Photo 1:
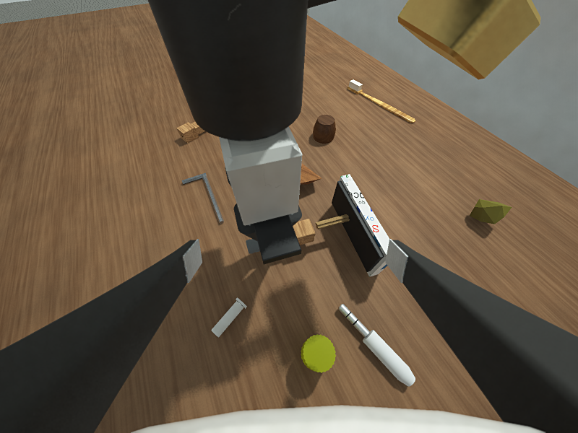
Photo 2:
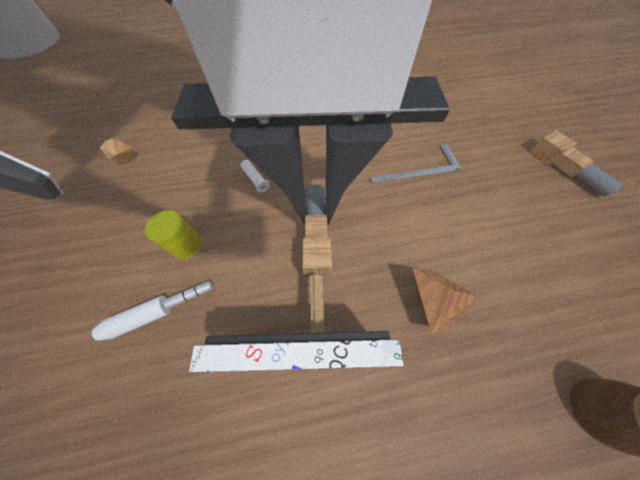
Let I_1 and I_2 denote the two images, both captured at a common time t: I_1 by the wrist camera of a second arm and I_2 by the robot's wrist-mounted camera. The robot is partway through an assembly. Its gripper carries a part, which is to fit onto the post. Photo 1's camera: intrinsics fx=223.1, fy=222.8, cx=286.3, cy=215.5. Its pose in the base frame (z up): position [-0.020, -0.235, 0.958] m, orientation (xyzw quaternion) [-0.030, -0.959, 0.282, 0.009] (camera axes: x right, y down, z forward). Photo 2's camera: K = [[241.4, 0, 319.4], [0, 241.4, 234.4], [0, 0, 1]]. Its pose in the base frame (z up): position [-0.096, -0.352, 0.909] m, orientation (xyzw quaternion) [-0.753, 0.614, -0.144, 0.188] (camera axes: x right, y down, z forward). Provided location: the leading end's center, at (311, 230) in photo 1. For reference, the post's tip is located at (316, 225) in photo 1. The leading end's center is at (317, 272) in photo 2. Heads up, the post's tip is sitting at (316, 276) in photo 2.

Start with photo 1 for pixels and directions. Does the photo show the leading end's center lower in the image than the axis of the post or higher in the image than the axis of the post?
lower

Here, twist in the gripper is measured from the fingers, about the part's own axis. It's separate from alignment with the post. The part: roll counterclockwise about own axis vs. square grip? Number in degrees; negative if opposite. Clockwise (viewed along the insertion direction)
0

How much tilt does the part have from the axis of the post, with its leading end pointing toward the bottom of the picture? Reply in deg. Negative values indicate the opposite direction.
0

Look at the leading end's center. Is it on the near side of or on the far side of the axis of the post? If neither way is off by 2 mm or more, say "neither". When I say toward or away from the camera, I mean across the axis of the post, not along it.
far side

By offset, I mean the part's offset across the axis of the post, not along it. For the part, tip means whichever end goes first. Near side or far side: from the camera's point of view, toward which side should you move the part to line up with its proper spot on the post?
Near side
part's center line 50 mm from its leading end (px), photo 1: (261, 243)
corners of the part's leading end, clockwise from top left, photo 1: (309, 218), (315, 233), (313, 241), (307, 227)
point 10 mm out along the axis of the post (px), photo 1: (306, 228)
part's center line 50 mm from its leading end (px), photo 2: (316, 204)
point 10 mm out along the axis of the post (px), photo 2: (316, 259)
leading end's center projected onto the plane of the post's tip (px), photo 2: (317, 279)
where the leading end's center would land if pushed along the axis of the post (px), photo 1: (315, 228)
